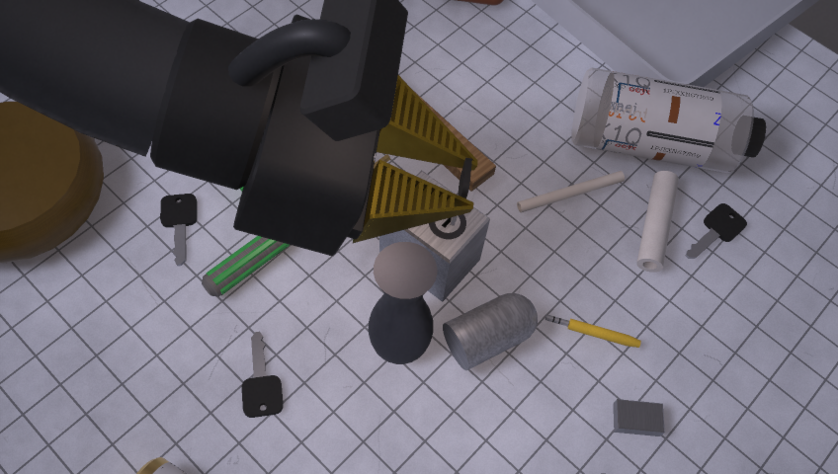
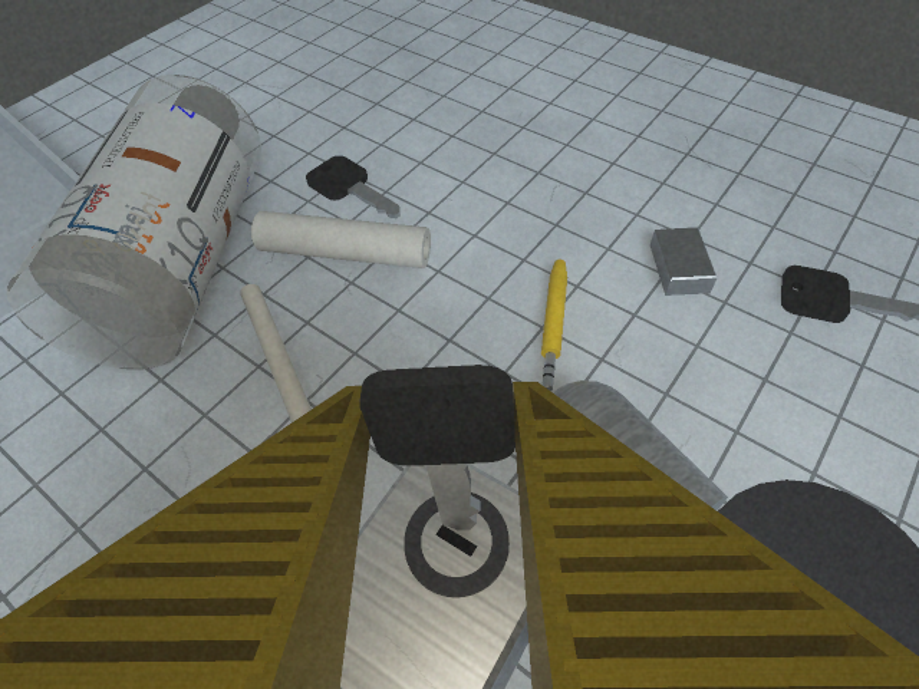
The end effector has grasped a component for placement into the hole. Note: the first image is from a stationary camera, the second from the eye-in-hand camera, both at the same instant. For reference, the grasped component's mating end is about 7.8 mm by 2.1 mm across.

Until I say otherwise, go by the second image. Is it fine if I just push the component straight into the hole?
Not yet. Tilt the component's tail end 3° to the right and 4° toward the viewer, pivoting on its lower end. Roll it 32° clockwise, as seen from its tail end. Move the component 2 mm to the left and 2 mm toward the viewer. Then push it straight in.
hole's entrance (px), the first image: [447, 221]
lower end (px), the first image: [452, 223]
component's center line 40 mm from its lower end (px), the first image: [465, 181]
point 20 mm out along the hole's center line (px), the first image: [450, 202]
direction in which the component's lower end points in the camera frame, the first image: [-0.12, 0.52, 0.85]
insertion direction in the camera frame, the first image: [-0.05, 0.48, 0.88]
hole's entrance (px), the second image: [456, 540]
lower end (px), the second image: [464, 525]
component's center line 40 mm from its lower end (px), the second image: [439, 410]
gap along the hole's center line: 1 mm
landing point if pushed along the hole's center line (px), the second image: [464, 527]
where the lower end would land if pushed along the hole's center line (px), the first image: [452, 224]
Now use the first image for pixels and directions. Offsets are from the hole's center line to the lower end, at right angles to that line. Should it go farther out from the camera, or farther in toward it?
Farther out from the camera, 1 mm.
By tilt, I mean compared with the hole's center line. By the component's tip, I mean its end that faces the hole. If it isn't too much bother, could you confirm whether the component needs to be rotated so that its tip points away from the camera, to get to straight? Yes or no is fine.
Yes
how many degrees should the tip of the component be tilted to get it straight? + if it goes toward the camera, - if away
-3°
